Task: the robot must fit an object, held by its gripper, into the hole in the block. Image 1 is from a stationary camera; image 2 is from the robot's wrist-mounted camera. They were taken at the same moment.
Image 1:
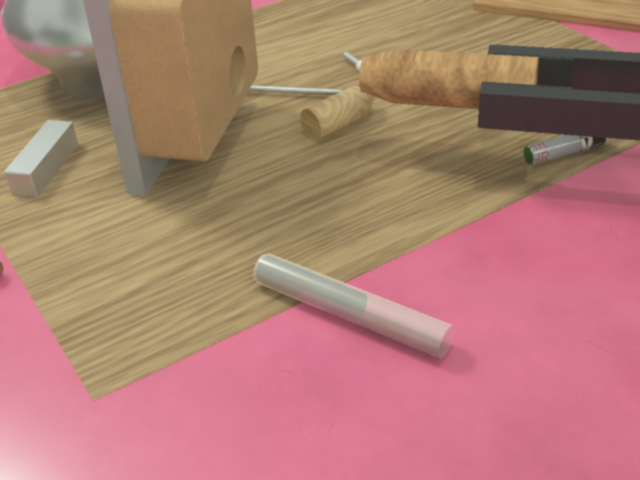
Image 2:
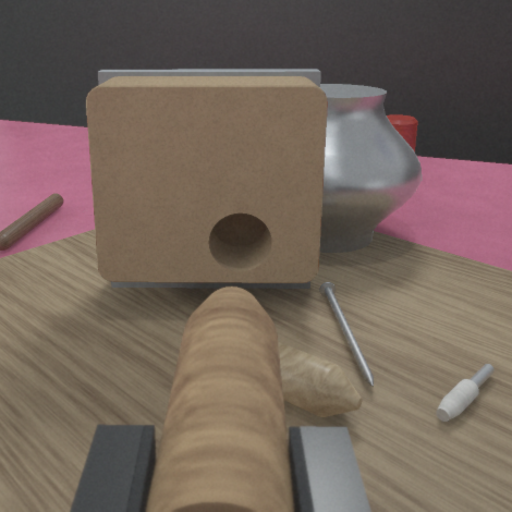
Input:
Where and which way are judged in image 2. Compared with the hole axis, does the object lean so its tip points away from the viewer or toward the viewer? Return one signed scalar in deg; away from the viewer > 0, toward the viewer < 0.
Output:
1

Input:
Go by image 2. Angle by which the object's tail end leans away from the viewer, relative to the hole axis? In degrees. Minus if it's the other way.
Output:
-1
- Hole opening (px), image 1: (237, 72)
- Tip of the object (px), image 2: (231, 312)

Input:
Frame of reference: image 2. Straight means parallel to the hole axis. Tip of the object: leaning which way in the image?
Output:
Right

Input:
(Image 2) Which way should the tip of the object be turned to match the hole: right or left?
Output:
Left
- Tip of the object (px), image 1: (363, 74)

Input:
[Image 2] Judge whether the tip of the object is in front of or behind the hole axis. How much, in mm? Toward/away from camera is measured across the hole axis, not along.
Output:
6.0 mm in front

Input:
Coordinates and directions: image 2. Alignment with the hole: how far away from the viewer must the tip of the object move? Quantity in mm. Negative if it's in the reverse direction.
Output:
6.0
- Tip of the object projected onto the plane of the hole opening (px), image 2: (230, 230)
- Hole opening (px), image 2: (240, 242)
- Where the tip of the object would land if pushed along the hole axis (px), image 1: (234, 65)
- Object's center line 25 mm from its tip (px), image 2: (229, 357)
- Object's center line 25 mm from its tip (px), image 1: (411, 77)
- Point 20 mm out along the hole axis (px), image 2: (241, 262)
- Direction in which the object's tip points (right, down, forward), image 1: [-0.96, -0.11, 0.26]
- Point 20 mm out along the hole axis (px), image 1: (273, 74)

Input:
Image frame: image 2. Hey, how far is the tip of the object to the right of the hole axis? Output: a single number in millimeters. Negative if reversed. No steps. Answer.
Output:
-3.9

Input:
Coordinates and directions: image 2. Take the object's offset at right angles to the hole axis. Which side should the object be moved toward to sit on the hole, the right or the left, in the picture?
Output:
right

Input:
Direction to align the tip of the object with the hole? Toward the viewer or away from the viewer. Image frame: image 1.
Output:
Away

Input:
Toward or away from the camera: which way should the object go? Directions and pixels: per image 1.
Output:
Away from the camera
